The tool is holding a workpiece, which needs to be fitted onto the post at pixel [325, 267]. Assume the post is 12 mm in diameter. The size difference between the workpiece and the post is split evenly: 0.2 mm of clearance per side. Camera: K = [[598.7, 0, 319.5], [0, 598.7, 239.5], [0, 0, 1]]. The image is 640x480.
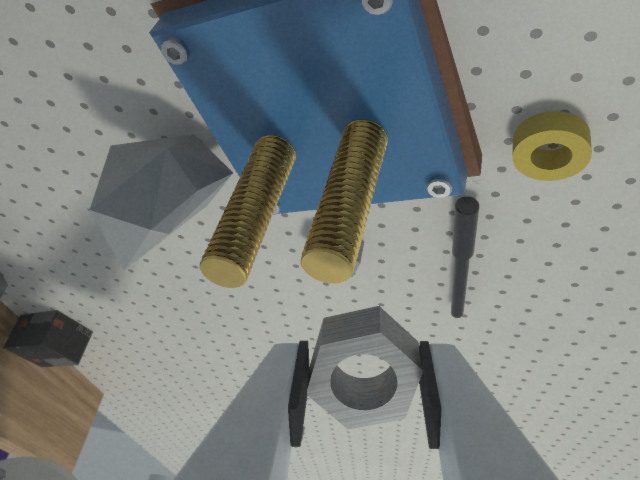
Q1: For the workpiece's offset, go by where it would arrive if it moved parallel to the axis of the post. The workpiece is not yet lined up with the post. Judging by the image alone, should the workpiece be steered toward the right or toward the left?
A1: Toward the left
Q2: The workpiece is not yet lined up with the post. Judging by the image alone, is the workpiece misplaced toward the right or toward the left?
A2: Toward the right
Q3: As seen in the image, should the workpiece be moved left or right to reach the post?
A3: Left
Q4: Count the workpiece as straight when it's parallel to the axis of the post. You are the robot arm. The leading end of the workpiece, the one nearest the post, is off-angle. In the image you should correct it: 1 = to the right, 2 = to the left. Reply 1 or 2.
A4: 1
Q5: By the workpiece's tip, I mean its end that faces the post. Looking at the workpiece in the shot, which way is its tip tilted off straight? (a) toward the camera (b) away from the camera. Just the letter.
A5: b
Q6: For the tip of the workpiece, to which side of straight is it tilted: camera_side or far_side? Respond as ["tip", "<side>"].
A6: ["tip", "far_side"]
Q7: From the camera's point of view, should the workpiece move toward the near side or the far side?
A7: Toward the near side.
